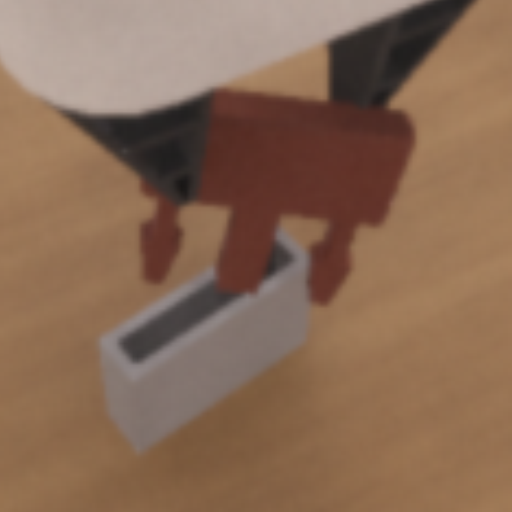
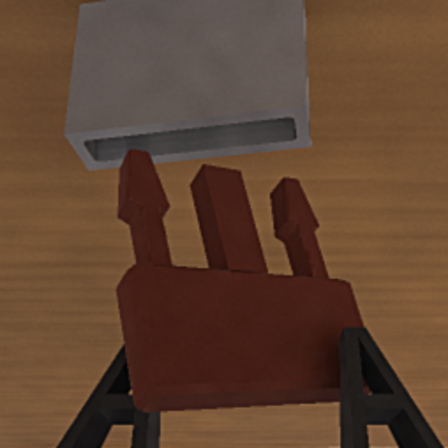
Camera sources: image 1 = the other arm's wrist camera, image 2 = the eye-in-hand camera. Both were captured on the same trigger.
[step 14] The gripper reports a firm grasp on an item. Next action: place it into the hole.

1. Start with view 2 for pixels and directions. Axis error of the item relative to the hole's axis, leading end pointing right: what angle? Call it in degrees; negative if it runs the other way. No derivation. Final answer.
-12.4
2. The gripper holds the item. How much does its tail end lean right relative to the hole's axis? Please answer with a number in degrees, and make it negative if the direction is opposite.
12.4
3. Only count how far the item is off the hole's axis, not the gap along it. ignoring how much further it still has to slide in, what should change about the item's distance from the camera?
make it closer
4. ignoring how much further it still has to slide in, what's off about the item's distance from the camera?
it's too far
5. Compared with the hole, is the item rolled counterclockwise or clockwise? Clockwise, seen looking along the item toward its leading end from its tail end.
Clockwise
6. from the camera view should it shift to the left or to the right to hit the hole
to the left
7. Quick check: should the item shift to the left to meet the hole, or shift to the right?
It should shift to the left.
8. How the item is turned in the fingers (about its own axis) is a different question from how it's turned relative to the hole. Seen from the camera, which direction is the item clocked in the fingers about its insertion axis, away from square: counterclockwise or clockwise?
clockwise
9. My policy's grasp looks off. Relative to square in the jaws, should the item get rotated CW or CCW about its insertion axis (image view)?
CCW
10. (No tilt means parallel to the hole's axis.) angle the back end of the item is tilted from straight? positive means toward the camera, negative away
+4.1°
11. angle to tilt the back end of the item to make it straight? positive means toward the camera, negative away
-4.1°
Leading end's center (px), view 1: [235, 282]
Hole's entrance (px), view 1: [208, 300]
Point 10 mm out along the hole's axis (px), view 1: [208, 271]
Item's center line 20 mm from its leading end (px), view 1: [257, 207]
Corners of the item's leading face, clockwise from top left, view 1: [143, 258], [327, 282], [329, 306], [142, 282]
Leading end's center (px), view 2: [214, 175]
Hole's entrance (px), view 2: [189, 140]
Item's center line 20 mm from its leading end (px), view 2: [238, 270]
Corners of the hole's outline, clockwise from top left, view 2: [81, 141], [294, 116], [297, 140], [95, 162]
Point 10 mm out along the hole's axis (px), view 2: [187, 188]
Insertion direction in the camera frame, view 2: [0.00, -0.94, 0.34]
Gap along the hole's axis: 6.0 mm
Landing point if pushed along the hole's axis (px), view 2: [215, 148]
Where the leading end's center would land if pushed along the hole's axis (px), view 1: [235, 299]
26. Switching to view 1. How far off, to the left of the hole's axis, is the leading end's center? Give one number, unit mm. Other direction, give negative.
-5.0
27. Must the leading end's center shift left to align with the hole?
Yes
